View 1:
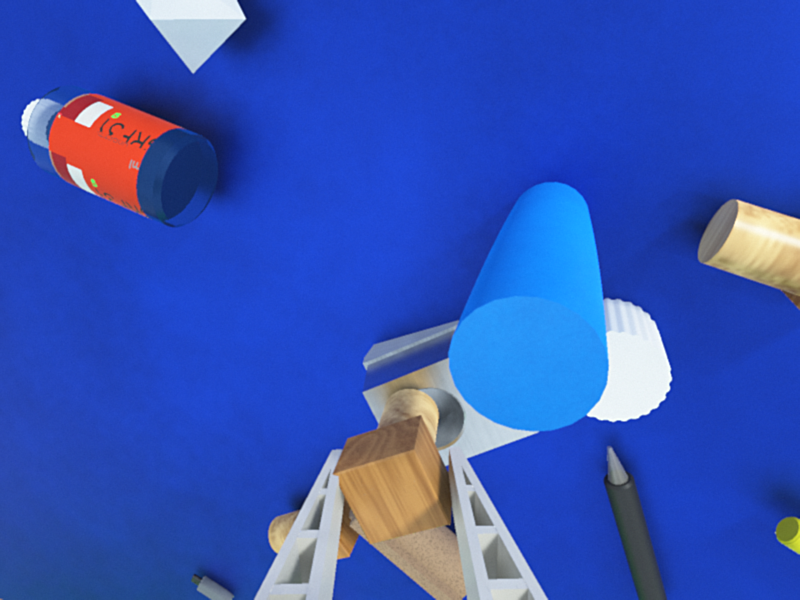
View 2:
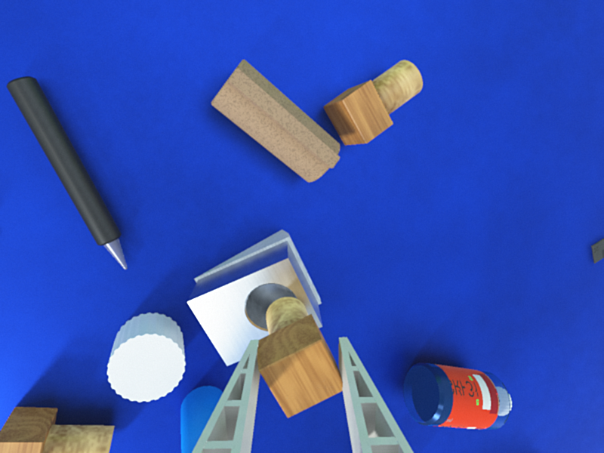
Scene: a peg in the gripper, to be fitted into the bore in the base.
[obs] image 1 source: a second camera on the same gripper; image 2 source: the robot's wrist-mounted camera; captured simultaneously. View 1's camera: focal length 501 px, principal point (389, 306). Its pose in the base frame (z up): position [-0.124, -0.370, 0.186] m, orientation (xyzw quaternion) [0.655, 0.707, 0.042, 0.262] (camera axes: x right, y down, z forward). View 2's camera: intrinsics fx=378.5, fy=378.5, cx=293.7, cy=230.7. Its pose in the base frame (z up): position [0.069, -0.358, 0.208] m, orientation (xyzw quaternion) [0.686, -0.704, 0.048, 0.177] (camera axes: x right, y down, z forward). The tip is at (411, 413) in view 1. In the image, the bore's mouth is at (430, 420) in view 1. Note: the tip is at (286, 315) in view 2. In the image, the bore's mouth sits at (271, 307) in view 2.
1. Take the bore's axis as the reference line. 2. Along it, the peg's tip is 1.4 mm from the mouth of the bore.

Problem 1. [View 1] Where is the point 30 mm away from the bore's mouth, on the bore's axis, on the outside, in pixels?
(434, 468)

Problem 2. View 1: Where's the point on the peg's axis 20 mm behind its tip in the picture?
(404, 443)

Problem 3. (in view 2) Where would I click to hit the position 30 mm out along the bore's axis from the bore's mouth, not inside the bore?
(270, 343)

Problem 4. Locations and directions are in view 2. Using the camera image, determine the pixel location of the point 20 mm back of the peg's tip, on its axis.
(292, 338)

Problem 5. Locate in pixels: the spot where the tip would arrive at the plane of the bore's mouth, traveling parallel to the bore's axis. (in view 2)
(286, 313)

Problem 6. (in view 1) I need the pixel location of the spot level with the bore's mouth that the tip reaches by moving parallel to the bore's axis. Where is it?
(411, 411)

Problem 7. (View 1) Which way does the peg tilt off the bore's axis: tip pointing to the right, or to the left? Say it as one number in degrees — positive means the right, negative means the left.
7.2

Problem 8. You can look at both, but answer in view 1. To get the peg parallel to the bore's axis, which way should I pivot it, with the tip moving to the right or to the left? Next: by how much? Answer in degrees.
7.2 degrees left

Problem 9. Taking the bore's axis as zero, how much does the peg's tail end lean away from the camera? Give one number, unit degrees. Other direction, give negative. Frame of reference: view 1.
0.4

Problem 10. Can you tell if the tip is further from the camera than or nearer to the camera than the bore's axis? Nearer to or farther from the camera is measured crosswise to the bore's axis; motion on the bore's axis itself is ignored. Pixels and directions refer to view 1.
Nearer

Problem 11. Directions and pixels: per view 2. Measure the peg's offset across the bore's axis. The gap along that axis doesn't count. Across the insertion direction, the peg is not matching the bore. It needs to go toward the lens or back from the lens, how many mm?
Toward the lens, 3.4 mm.

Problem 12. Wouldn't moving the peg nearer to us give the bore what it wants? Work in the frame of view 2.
Yes

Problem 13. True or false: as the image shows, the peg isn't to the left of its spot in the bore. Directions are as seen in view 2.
True

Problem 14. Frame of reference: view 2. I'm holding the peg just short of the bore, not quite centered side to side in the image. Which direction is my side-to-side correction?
Leftward.
